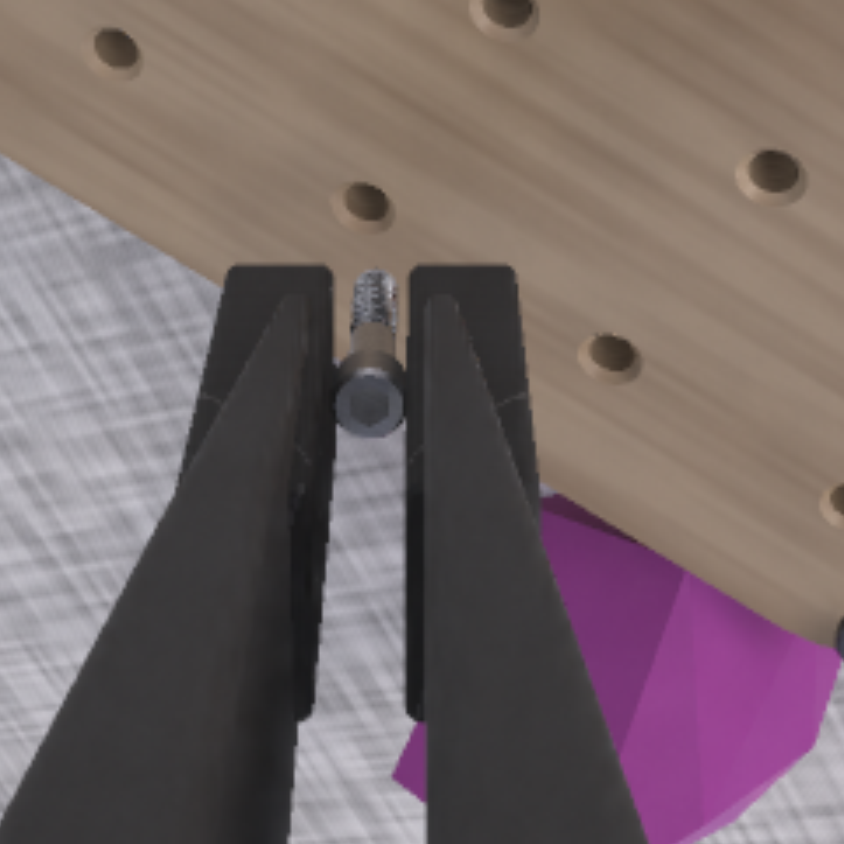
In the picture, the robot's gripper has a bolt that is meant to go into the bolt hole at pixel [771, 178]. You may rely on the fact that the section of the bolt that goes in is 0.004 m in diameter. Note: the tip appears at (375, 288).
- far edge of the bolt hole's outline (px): (764, 196)
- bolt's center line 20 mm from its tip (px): (370, 385)
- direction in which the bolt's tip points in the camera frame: [0.00, -0.27, 0.96]
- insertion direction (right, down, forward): [0.26, -0.52, 0.81]
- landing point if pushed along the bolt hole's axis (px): (392, 251)
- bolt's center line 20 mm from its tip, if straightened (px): (307, 440)

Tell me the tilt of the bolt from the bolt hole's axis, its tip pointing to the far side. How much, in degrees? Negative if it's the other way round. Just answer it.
21

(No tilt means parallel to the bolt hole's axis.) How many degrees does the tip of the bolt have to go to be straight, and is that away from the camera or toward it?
21°, toward the camera

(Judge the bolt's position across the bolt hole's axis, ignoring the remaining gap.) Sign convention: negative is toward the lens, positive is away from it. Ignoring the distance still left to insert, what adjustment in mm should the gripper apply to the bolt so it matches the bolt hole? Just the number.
-22.2

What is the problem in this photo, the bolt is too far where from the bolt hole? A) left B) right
A

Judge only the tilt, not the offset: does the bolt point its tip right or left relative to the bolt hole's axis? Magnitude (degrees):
left, 10 degrees

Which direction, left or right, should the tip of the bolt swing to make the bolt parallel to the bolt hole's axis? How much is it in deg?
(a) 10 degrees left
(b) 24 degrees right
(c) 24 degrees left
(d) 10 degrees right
d
